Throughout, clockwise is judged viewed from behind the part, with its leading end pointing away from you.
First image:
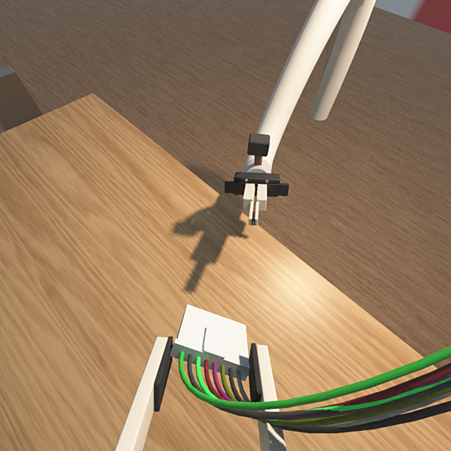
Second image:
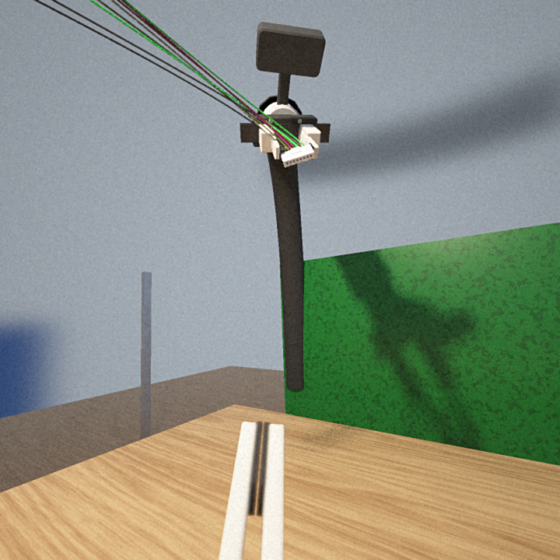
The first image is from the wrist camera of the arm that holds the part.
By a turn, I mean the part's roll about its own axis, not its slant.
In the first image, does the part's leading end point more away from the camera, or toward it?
Away
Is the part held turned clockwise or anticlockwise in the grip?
Clockwise
